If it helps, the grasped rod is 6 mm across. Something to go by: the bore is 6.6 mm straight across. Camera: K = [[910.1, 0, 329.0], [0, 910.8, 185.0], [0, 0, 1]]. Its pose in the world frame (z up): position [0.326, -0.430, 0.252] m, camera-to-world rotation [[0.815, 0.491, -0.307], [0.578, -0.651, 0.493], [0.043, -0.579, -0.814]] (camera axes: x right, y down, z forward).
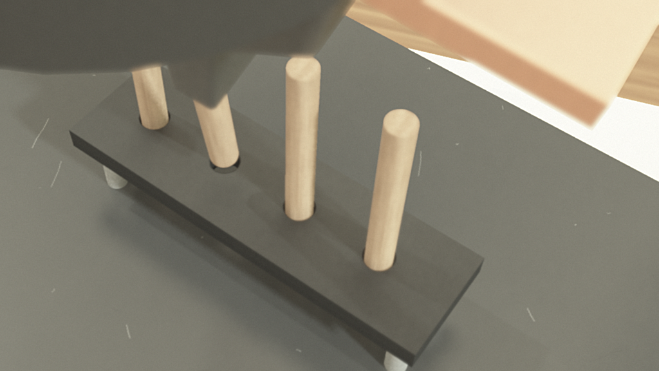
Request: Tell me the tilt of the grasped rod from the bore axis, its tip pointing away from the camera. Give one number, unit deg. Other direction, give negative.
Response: 16
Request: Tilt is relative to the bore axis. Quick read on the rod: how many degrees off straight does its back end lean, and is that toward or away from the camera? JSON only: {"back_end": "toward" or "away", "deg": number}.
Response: {"back_end": "toward", "deg": 16}
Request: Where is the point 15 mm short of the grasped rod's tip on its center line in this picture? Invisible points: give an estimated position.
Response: x=217, y=125
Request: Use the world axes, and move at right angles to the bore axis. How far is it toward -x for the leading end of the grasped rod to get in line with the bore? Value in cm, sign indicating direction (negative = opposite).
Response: 0.38
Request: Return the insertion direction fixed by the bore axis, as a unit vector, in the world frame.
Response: [0.00, 0.00, -1.00]
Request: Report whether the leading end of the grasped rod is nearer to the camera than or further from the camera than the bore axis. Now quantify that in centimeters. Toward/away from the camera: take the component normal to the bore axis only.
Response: 0.56 cm nearer
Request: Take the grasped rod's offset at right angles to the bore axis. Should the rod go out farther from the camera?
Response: Yes
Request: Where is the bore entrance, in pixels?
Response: x=224, y=160
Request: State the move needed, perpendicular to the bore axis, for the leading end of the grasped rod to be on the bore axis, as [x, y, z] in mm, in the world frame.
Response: [-3.8, 4.2, 0.0]
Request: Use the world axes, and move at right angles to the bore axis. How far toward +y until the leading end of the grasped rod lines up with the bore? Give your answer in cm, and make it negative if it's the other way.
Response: 0.42
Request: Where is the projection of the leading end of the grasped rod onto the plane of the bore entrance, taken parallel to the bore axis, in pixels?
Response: x=226, y=181
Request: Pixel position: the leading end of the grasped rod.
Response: x=224, y=153
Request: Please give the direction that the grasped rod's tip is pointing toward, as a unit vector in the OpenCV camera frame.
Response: [-0.02, 0.33, 0.94]
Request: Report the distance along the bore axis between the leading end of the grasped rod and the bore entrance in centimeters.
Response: 0.99 cm
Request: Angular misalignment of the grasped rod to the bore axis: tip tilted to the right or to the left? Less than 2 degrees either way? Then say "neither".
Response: Right
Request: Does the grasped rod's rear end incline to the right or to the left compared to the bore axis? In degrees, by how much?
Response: 3 degrees left
